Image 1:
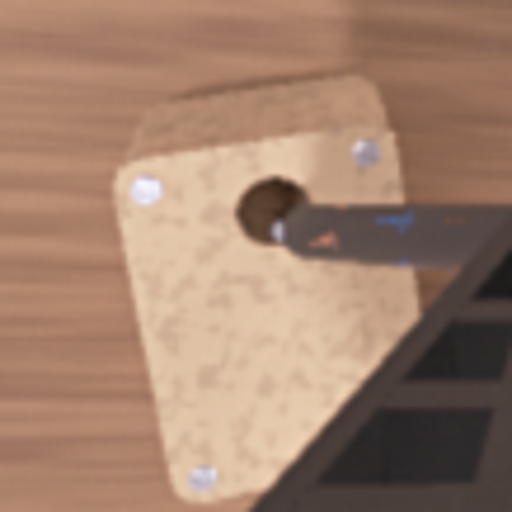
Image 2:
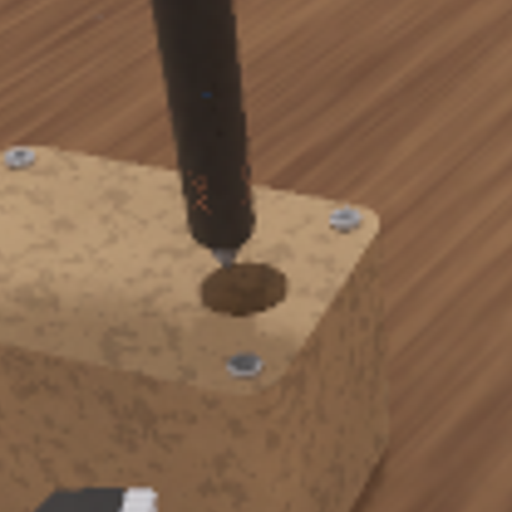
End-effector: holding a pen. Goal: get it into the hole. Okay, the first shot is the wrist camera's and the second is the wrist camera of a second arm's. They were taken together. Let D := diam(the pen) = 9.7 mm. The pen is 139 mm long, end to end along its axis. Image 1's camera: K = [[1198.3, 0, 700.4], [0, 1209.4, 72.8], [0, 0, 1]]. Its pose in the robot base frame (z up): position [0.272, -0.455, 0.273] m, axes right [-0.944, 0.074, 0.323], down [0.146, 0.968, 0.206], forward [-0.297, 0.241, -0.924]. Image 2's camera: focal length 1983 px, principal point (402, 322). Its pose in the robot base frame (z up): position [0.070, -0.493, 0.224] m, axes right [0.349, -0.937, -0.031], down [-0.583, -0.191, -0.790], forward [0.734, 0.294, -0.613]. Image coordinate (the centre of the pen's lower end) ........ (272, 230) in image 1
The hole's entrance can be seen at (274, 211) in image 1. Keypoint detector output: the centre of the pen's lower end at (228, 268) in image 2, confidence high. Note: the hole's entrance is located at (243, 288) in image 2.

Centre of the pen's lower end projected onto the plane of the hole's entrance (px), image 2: (229, 282)
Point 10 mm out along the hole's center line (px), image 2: (238, 234)
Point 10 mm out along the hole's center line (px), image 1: (274, 229)
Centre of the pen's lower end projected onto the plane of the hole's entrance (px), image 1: (273, 225)

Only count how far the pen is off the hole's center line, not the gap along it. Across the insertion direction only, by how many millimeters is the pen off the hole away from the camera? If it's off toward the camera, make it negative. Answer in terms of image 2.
+1.8 mm

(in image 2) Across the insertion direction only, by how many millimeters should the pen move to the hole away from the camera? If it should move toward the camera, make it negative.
-1.8 mm

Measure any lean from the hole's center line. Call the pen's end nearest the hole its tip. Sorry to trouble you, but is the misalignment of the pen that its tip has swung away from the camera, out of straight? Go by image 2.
Yes

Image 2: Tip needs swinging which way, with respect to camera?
Toward the camera.
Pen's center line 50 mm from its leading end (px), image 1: (402, 235)
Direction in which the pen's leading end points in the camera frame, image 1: [-0.67, 0.08, 0.74]
